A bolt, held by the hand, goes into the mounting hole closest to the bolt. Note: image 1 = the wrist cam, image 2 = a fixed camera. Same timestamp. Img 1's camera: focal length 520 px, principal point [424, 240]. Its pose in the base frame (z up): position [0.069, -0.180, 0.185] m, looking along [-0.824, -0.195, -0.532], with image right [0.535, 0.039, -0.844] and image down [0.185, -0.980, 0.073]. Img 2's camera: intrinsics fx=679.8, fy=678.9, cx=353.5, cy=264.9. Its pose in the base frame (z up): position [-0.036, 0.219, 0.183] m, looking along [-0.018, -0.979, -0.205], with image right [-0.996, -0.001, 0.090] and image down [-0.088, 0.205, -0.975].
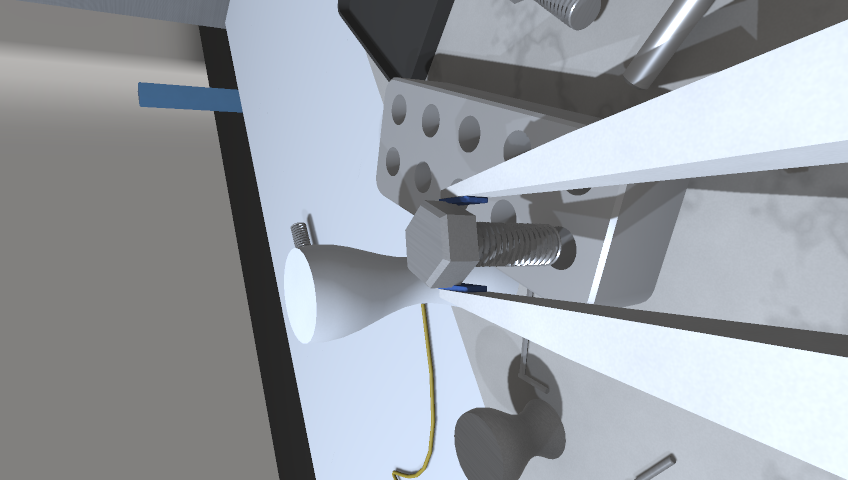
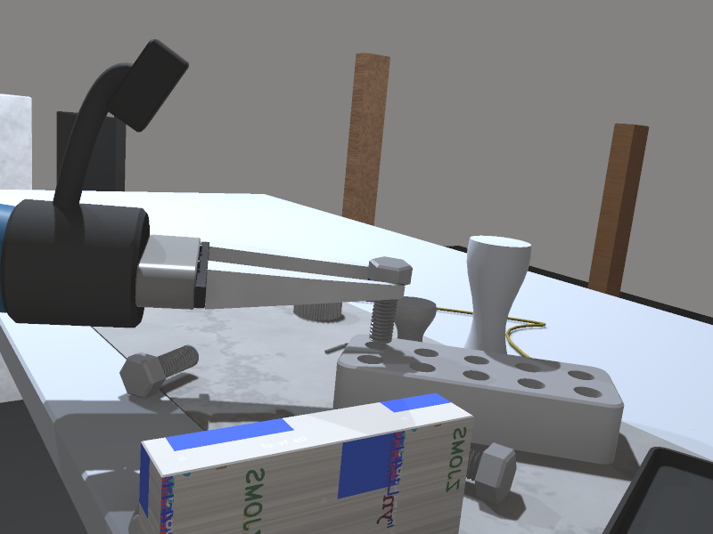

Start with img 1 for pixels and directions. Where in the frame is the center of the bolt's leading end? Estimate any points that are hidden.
[547, 245]
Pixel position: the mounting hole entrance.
[559, 248]
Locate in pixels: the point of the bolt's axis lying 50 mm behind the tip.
[435, 243]
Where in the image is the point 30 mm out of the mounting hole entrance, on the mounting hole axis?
[498, 255]
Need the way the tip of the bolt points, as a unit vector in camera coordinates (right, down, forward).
[0.85, 0.01, 0.52]
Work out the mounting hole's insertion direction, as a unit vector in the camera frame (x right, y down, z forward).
[0.84, -0.07, 0.53]
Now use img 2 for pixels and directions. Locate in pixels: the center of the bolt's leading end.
[380, 339]
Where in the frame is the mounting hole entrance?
[377, 345]
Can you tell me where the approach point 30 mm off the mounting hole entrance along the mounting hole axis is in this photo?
[381, 302]
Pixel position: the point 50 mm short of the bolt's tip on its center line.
[390, 268]
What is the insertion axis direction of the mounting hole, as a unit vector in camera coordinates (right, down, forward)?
[-0.09, 0.97, 0.20]
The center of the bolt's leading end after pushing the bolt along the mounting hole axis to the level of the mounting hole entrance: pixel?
[379, 346]
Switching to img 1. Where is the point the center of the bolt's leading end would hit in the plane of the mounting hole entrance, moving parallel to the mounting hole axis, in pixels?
[556, 244]
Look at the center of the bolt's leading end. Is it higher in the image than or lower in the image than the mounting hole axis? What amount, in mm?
higher, 1.7 mm
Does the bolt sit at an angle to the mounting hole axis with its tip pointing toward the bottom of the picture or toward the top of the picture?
down
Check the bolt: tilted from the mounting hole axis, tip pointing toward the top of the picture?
no
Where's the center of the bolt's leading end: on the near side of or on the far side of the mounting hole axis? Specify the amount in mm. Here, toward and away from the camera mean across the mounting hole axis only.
far side, 1.1 mm
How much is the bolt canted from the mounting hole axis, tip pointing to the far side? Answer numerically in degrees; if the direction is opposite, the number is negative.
0
